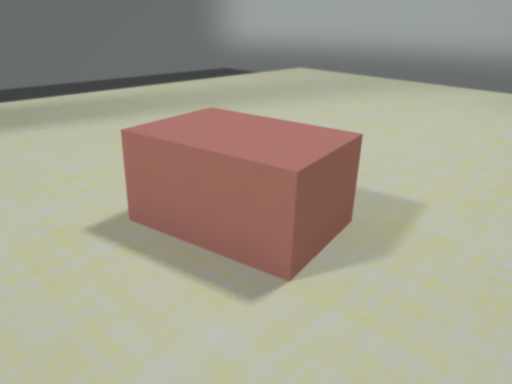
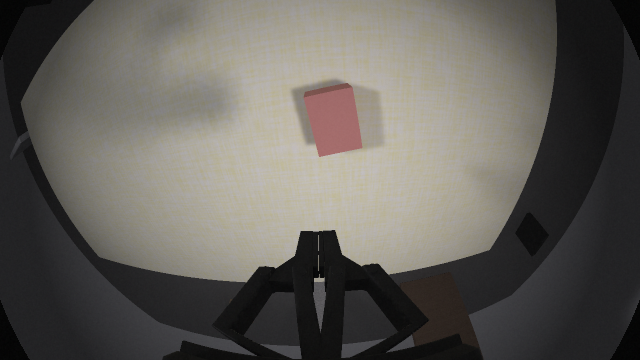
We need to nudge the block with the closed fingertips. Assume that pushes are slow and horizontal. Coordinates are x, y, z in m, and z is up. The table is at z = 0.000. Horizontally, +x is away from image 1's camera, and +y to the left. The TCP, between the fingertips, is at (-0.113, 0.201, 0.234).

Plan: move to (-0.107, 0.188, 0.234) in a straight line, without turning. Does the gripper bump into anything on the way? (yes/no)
no
